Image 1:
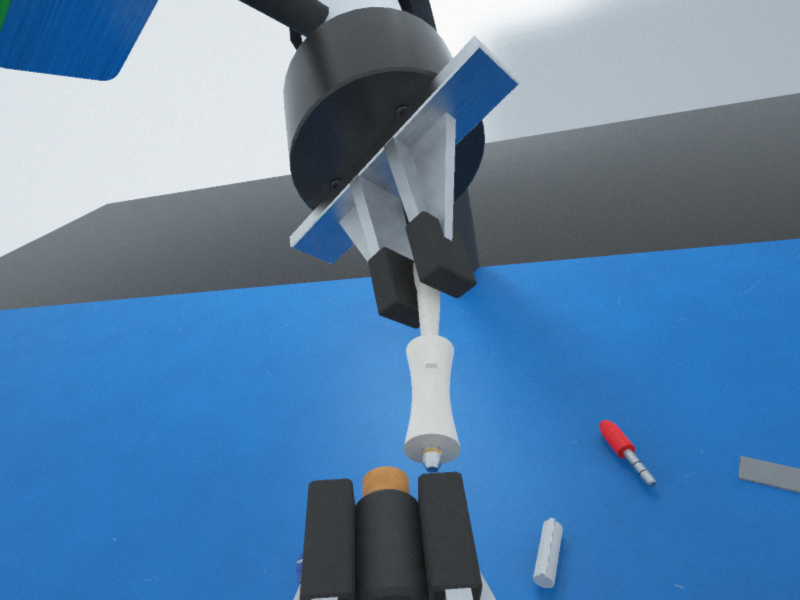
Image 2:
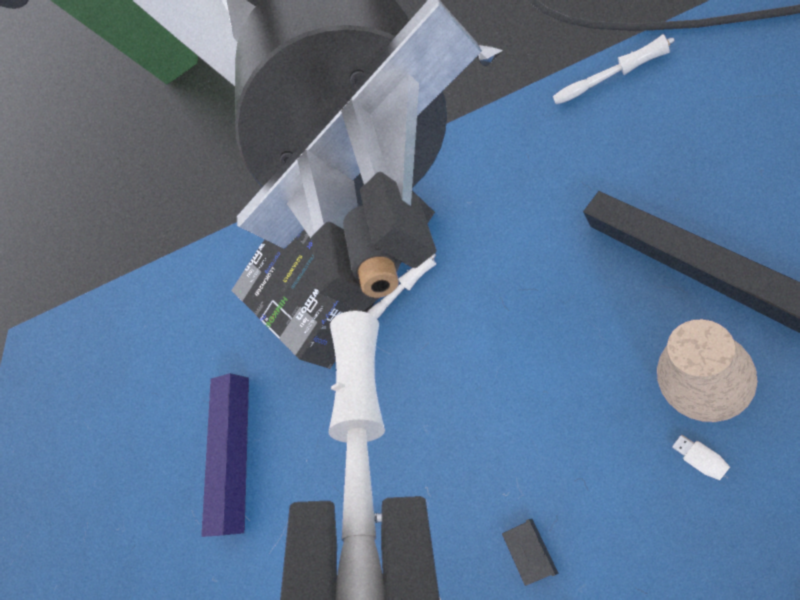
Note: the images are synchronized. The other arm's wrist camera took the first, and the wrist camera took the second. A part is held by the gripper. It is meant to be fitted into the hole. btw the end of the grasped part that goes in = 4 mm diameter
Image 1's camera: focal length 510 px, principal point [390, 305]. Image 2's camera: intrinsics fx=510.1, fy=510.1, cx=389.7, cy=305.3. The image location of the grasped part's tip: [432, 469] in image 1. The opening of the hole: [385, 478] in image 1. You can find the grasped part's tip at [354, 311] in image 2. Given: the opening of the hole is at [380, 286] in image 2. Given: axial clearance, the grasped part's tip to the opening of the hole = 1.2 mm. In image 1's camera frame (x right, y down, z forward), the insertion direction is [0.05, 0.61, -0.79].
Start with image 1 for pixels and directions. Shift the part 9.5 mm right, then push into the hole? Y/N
No. That move goes the wrong way. Tilt the part's tail end 6 degrees left and 4 degrees to the far side, pivoting on its leading end. Shift the part 9.5 mm left. Then slide it straight in.
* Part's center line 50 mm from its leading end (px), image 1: [429, 302]
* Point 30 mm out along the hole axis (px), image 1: [379, 371]
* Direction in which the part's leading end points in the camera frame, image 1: [-0.04, 0.68, -0.73]
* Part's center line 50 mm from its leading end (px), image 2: [358, 520]
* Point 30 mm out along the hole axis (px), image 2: [405, 394]
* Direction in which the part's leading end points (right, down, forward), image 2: [-0.06, -0.79, 0.61]
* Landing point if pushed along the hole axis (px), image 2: [353, 307]
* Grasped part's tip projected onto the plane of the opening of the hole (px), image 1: [433, 475]

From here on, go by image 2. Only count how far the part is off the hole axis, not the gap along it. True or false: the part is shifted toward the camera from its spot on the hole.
False
